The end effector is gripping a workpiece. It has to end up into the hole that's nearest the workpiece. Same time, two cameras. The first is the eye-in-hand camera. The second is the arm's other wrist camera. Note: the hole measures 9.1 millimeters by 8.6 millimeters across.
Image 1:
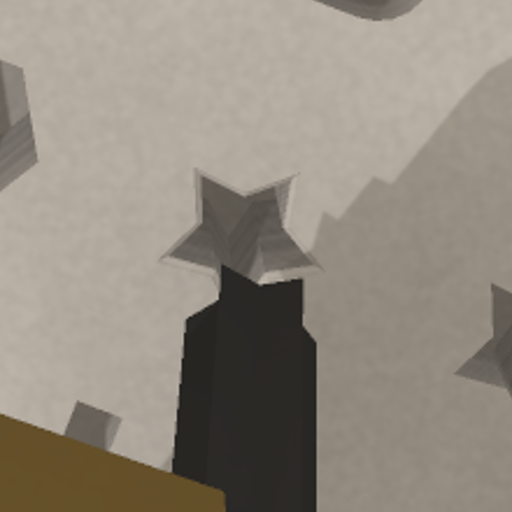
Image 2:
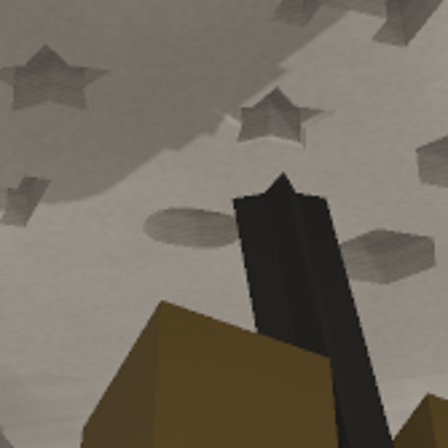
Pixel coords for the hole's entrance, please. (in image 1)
[242, 240]
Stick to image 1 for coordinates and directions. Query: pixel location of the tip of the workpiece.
[254, 308]
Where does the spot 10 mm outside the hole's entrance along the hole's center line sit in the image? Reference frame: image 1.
[253, 314]
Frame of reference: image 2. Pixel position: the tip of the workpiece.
[276, 205]
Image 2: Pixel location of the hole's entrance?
[272, 122]
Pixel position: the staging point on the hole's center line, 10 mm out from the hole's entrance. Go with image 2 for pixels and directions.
[280, 235]
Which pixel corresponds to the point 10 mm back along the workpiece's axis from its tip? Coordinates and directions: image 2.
[299, 306]
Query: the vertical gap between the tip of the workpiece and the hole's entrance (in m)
0.0078
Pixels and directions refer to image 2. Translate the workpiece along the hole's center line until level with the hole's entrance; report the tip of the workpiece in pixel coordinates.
[270, 118]
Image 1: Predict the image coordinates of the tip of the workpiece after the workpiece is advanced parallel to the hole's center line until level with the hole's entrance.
[245, 250]
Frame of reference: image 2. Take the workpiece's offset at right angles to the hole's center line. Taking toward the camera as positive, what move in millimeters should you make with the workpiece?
-0.7 mm
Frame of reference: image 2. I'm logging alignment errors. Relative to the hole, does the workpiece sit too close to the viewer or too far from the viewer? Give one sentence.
It sits too close to the viewer.
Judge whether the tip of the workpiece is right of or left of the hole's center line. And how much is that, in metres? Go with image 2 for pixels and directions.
0.0001 m left
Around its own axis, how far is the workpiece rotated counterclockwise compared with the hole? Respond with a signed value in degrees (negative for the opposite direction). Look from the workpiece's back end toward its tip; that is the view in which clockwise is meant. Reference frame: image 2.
-5
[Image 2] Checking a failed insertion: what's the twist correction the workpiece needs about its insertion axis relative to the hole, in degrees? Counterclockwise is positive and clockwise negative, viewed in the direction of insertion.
5°
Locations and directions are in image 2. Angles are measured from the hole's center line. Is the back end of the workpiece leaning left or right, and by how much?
Right, 7°
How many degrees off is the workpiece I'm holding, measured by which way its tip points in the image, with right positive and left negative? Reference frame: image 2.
-7°
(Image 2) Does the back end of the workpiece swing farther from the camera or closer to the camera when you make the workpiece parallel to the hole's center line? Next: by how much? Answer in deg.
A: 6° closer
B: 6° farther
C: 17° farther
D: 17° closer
C
